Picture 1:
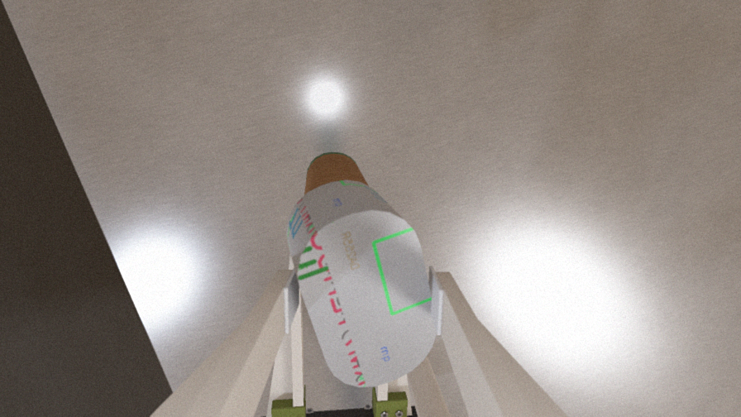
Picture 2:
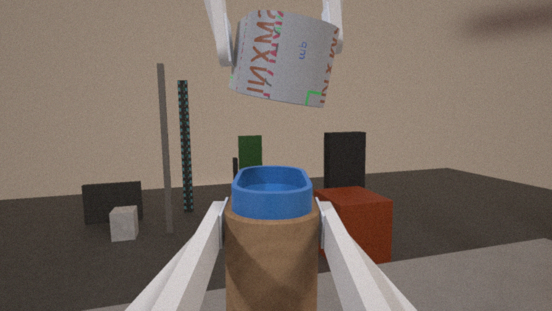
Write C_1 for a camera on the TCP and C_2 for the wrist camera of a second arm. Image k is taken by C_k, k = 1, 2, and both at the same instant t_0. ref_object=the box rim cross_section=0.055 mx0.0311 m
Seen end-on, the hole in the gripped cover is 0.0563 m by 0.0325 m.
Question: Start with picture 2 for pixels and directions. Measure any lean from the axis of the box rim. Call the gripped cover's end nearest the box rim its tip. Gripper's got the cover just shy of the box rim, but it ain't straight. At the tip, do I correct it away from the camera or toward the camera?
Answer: Toward

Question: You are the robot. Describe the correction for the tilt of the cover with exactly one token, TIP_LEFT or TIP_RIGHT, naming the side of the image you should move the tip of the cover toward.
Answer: TIP_RIGHT

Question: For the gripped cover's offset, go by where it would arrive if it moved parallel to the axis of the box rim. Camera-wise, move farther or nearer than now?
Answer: Nearer
